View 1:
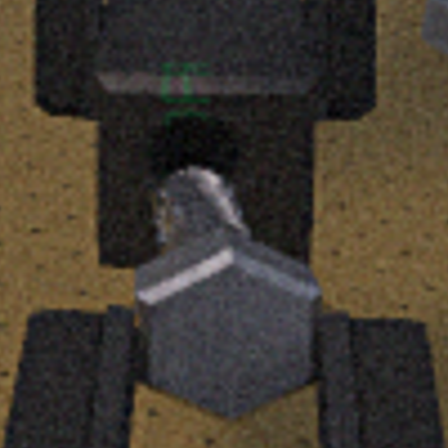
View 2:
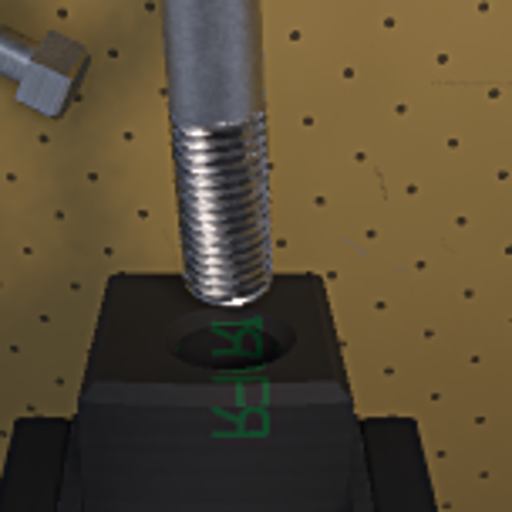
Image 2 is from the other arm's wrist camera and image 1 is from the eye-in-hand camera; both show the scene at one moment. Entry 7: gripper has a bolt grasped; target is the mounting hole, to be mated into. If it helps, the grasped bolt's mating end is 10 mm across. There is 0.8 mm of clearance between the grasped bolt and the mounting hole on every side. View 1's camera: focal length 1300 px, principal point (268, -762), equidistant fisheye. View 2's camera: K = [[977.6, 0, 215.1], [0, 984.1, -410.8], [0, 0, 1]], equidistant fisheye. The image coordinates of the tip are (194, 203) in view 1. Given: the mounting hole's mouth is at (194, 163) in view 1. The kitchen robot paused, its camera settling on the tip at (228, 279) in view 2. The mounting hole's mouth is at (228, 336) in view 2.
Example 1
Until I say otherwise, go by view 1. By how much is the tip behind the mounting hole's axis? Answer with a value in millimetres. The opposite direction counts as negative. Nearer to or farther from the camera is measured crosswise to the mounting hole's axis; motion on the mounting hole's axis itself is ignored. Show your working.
View 1: tip at (194, 203), mounting hole at (194, 163)
View 2: tip at (228, 279), mounting hole at (228, 336)
Let g be the gap along the axis, d the offset away from view 1's camera, and s the offset to the right in view 1
s ≈ -0.1 mm
In view 1 it looks 5.3 mm out along the axis: 0.49 g + 0.87 d = 5.3
In view 2 it looks 6.9 mm out along the axis: 0.86 g + 0.51 d - 0.01 s = 6.9
Solving: g = 6.6 mm, d = 2.4 mm
Answer: 2.4

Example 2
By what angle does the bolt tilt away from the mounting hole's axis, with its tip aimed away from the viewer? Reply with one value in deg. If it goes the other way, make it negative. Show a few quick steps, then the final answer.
If it were straight, the bolt would be seen about 31° from end-on
It's seen about 15° from end-on
Its back end leans 31 - 15 = 16° toward the viewer, so its tip points away from the viewer
Answer: 16
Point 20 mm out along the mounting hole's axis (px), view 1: (195, 243)
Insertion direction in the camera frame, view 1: [-0.06, 0.20, 0.98]
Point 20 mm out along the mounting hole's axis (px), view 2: (229, 181)
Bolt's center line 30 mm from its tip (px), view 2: (214, 61)
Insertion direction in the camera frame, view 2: [0.00, 0.97, -0.23]
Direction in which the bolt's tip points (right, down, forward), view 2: [0.05, 1.00, 0.06]
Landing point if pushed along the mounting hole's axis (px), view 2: (228, 327)
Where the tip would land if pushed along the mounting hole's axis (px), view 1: (193, 178)

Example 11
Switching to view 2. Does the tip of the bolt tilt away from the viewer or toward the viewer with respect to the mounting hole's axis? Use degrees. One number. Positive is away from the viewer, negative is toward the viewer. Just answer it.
16

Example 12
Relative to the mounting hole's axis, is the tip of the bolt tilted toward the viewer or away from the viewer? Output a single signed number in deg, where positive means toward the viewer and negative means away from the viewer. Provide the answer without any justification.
-16
